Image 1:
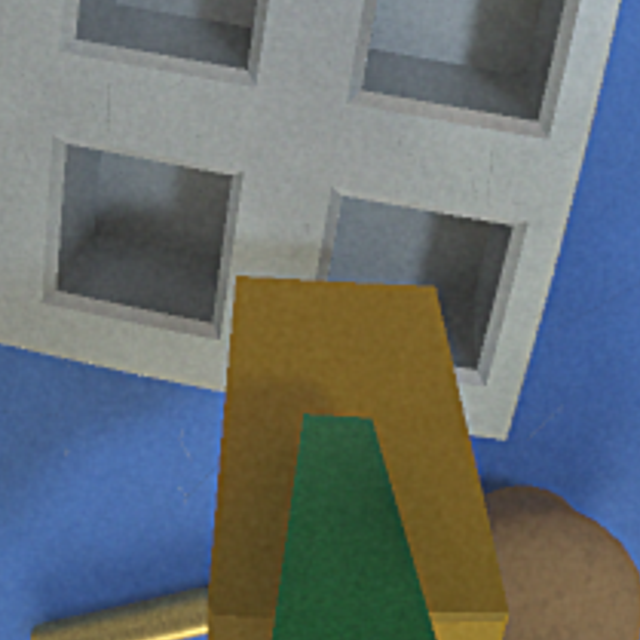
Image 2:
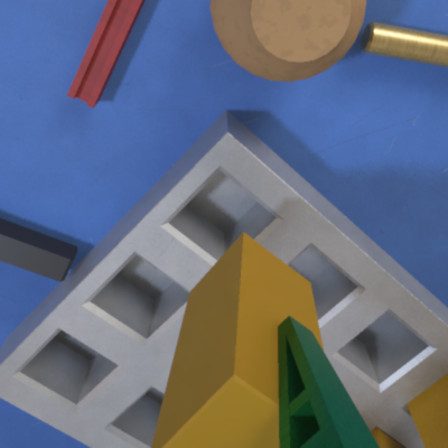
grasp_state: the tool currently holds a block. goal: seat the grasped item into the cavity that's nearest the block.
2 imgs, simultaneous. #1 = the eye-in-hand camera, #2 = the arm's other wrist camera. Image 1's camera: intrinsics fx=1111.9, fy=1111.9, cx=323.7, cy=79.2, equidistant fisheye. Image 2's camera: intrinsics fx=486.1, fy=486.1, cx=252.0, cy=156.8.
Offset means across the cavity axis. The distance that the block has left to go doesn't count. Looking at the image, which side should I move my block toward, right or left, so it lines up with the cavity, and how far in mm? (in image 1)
Right, 11.8 mm
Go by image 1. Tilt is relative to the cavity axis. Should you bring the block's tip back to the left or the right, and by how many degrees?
The right, 7°
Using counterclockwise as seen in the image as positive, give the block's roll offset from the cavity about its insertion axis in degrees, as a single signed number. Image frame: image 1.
4
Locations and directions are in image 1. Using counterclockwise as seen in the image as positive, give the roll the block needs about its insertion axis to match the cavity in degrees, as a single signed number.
-4
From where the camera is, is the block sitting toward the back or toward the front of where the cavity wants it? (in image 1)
front
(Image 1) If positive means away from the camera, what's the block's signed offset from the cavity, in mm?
-1.4 mm
